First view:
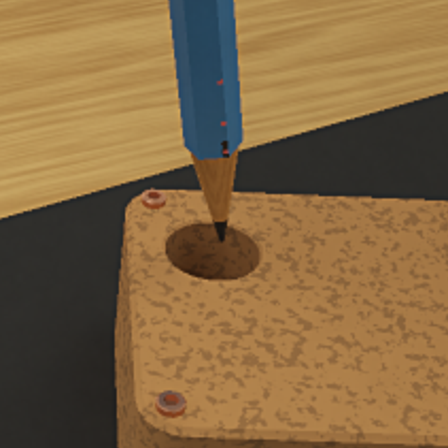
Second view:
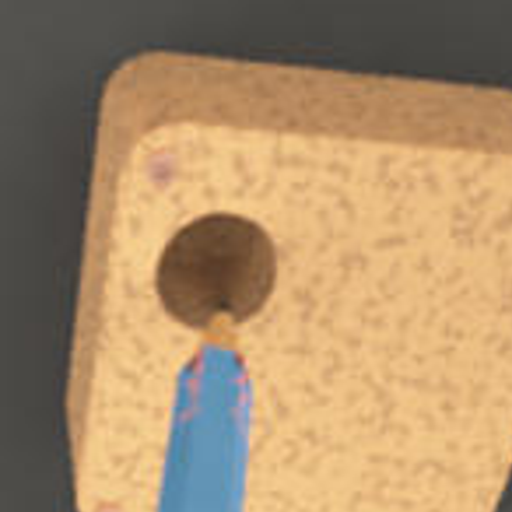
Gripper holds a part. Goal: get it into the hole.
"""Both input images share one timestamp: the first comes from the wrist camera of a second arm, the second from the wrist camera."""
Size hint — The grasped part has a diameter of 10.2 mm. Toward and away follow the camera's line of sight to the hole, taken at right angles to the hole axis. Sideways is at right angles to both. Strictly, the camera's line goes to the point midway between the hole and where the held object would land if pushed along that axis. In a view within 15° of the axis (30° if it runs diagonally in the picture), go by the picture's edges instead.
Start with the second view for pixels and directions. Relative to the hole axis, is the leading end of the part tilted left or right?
Right

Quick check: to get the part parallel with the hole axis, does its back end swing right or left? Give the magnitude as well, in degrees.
11° right

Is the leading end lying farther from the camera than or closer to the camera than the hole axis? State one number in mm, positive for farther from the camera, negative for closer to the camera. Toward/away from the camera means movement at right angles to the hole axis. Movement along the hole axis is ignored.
+3

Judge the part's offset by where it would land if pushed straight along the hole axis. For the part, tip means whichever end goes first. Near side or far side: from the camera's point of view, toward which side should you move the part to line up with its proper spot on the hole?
Near side
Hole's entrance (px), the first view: [213, 249]
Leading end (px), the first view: [222, 239]
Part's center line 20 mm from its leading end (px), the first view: [214, 151]
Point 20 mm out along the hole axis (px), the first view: [226, 159]
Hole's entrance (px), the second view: [217, 276]
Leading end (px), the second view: [224, 304]
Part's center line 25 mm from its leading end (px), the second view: [214, 391]
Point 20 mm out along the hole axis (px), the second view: [238, 339]
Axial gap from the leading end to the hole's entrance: 4 mm
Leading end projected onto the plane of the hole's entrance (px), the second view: [220, 292]
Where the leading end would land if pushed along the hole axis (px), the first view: [219, 257]
